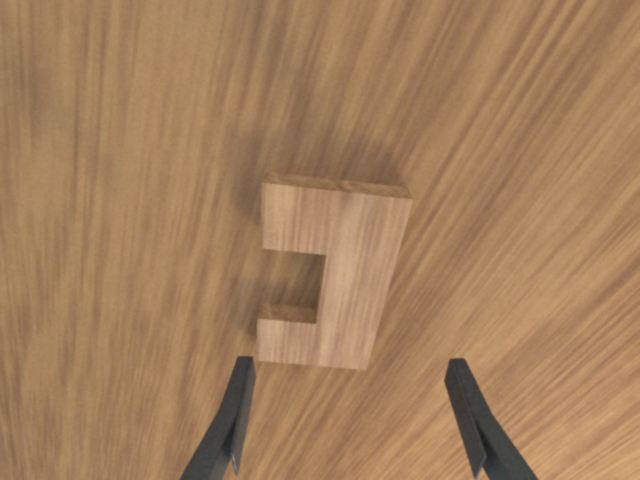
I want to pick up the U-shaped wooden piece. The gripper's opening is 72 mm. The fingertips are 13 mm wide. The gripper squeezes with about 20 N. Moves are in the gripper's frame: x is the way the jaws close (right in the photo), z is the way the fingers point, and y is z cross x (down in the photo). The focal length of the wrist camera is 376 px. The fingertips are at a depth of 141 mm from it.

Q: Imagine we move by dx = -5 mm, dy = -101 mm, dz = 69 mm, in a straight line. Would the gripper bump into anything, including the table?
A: Yes.
